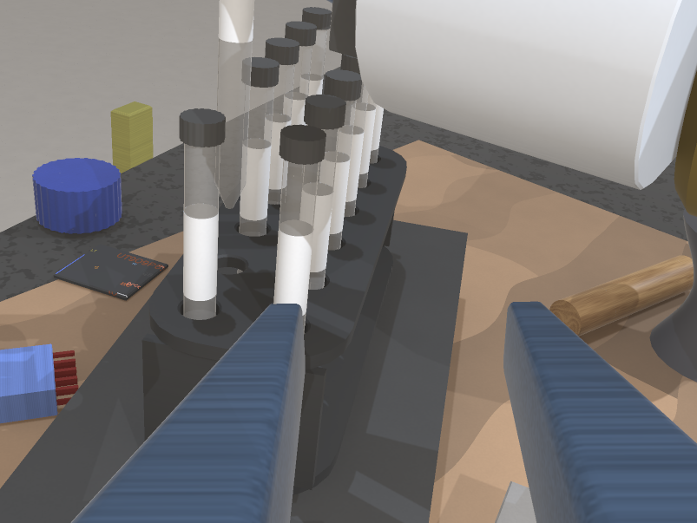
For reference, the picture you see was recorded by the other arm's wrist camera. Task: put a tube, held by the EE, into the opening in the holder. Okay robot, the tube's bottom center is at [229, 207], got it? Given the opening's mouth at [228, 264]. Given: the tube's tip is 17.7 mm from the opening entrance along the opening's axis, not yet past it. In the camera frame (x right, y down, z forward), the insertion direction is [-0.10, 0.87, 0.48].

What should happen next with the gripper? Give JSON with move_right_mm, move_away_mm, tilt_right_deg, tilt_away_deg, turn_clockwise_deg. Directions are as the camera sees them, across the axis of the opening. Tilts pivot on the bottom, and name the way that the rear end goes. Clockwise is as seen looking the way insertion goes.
{"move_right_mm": 0.3, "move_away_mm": 0.1, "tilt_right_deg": 0, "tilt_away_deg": 0, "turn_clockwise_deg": 0}

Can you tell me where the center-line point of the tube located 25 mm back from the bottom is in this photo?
[232, 118]

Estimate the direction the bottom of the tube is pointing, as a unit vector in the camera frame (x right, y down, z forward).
[-0.11, 0.87, 0.47]

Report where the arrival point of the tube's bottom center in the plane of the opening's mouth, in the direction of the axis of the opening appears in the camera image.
[227, 264]
